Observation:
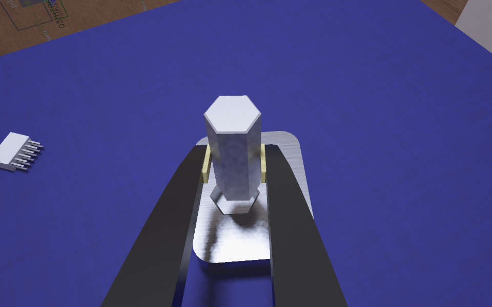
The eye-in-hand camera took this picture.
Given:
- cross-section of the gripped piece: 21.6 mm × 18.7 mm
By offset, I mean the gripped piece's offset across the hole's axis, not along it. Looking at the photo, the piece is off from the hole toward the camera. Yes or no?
Yes

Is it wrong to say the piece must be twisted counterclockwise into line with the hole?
No

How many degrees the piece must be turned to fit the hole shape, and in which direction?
4° counterclockwise

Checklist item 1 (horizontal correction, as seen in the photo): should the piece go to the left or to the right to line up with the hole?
Left
